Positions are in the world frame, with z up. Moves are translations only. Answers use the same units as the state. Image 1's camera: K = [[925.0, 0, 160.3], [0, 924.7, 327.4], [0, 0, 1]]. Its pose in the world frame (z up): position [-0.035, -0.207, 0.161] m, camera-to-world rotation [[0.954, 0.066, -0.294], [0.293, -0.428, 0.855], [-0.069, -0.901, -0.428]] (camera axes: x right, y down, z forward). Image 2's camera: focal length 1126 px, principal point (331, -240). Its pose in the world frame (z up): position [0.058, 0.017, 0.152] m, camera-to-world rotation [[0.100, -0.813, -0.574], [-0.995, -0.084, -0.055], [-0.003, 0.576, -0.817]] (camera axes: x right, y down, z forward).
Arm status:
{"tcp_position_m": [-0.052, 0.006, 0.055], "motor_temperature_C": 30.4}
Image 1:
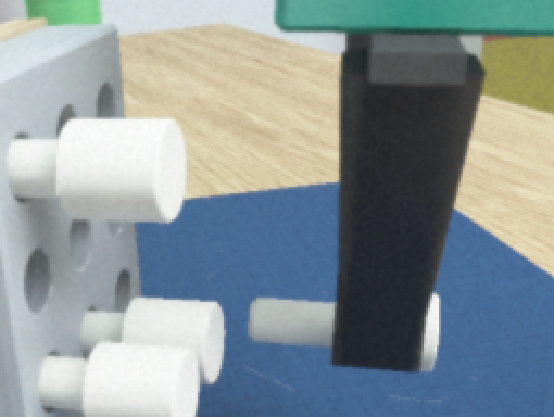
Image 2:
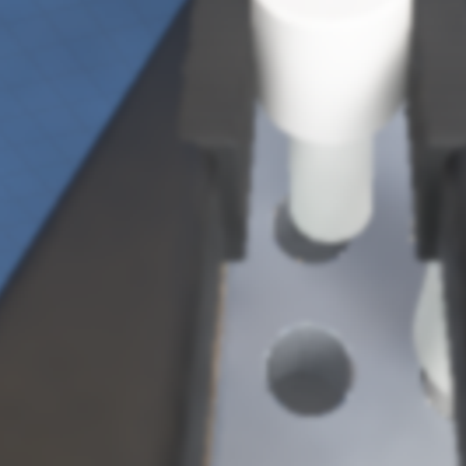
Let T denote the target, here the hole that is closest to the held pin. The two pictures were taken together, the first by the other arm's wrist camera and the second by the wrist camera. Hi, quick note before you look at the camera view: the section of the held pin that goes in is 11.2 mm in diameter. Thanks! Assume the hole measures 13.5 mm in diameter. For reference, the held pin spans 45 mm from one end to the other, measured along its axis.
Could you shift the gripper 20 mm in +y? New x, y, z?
[-0.052, 0.026, 0.055]
